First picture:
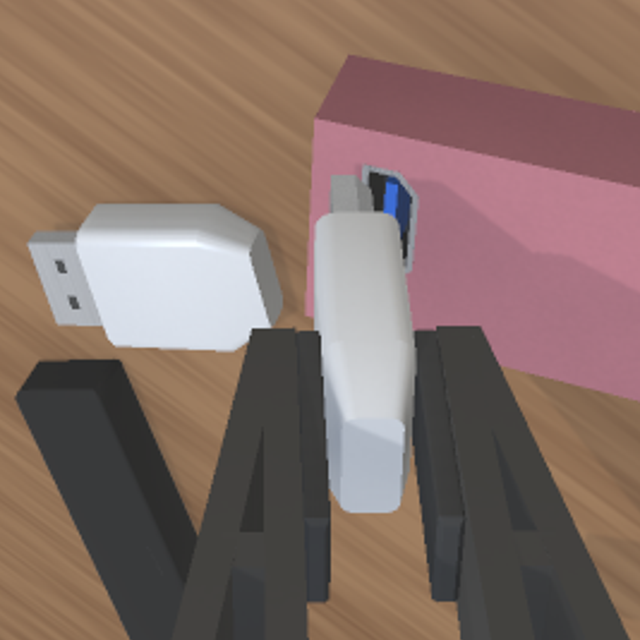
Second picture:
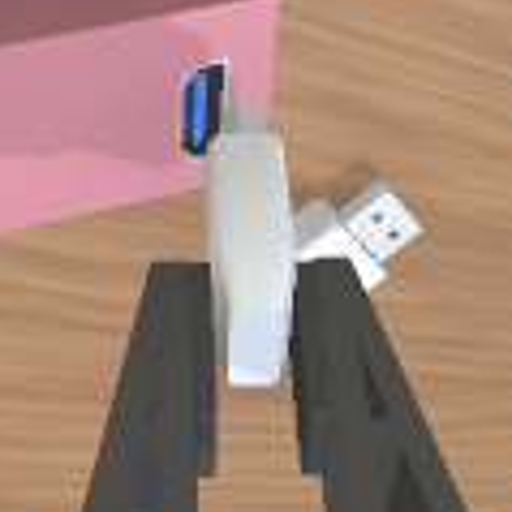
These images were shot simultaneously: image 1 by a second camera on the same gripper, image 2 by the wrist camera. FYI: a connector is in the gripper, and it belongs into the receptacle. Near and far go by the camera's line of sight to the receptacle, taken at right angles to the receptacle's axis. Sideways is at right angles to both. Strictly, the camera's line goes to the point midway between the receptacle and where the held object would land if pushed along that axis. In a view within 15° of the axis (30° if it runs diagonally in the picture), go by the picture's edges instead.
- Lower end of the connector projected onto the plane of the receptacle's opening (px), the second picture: [226, 124]
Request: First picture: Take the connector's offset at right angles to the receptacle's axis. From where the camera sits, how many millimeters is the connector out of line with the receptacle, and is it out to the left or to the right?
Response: 4 mm, to the left
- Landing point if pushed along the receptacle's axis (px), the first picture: [359, 201]
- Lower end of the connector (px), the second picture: [238, 145]
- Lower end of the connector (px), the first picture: [349, 223]
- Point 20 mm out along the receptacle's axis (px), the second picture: [265, 221]
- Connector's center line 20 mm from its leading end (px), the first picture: [362, 358]
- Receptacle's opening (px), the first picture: [387, 227]
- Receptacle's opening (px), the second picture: [202, 113]
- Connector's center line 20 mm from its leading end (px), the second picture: [248, 259]
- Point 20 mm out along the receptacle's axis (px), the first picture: [338, 345]
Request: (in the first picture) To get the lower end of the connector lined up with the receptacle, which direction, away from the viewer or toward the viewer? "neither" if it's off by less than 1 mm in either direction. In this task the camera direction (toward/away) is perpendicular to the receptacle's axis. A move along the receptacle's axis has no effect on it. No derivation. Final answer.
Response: Away
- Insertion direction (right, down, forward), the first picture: [0.34, -0.45, 0.83]
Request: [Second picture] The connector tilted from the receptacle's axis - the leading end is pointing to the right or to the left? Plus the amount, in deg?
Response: 16° right
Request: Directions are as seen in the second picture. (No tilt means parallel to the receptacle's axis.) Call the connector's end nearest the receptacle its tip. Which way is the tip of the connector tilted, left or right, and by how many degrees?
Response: Right, 16 degrees
